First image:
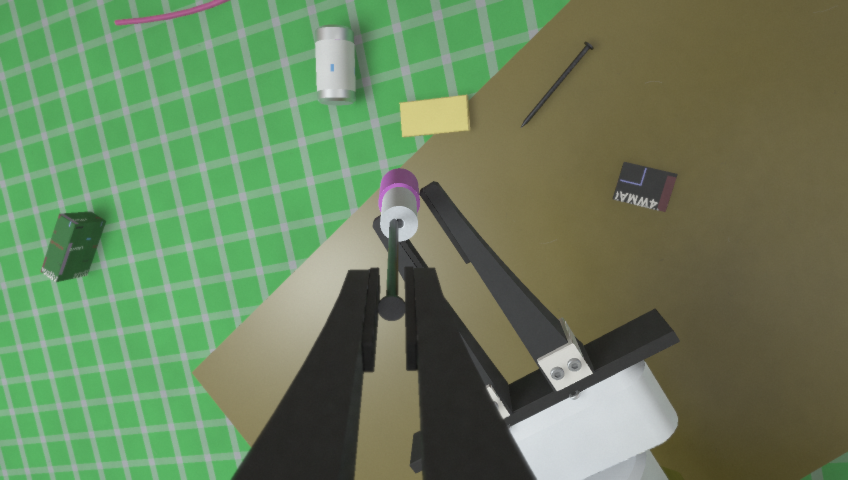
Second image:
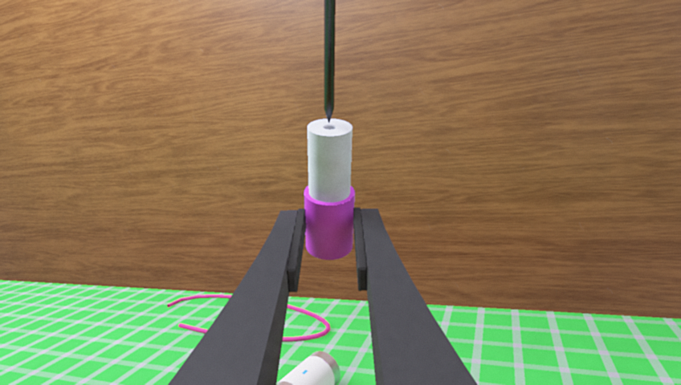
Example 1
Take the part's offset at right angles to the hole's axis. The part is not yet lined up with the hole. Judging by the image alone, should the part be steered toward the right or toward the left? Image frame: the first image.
Toward the right
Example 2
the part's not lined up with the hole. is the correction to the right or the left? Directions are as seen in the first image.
to the right
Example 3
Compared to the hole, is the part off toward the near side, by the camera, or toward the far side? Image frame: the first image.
Toward the near side, 2.0 mm.
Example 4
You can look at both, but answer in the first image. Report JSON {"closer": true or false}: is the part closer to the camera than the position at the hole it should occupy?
{"closer": true}
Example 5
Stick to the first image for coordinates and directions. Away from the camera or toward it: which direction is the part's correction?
Away from the camera.
